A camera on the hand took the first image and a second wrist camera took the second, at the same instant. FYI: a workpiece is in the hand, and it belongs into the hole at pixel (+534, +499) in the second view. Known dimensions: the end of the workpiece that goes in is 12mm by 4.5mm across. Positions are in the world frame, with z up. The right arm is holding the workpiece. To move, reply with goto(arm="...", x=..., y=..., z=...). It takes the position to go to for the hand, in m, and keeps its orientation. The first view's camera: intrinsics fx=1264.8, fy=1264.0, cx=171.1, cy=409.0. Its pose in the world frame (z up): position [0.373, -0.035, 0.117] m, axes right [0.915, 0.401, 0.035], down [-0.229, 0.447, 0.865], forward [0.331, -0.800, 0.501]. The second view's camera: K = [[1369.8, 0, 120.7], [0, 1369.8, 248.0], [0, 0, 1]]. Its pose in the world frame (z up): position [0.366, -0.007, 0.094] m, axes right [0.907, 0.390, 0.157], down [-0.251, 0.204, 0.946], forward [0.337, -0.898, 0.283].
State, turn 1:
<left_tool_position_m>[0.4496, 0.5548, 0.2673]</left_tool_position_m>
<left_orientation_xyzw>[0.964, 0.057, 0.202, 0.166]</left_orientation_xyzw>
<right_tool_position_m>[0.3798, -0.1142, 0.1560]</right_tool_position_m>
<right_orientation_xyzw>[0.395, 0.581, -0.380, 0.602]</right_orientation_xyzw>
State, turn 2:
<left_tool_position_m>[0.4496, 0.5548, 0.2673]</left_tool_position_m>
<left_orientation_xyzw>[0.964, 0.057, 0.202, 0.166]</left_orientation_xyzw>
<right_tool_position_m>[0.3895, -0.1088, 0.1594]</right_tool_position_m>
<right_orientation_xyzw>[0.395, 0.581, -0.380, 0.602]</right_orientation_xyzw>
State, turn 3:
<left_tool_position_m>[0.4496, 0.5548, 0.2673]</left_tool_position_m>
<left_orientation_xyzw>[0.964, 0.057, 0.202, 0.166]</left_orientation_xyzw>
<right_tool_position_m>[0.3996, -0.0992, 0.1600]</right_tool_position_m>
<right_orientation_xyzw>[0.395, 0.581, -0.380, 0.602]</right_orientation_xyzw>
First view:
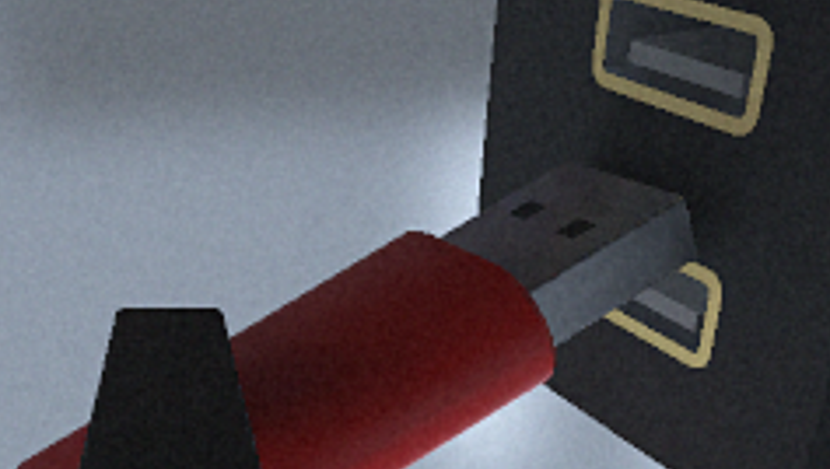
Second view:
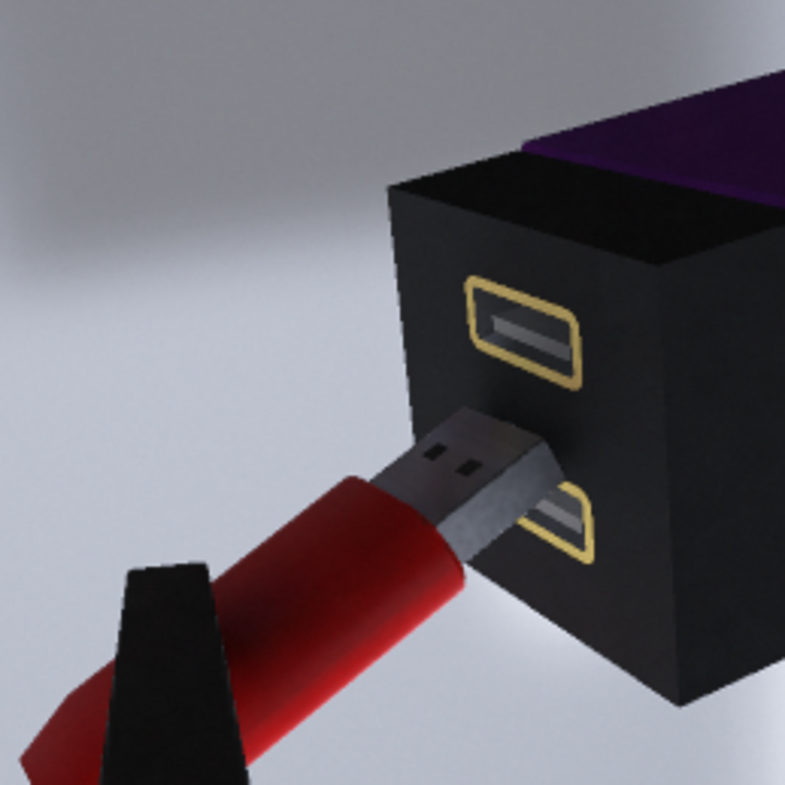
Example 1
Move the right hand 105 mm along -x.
goto(arm="right", x=0.2946, y=-0.0992, z=0.1600)
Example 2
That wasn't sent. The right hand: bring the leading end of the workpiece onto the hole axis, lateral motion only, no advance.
goto(arm="right", x=0.3996, y=-0.0988, z=0.1658)
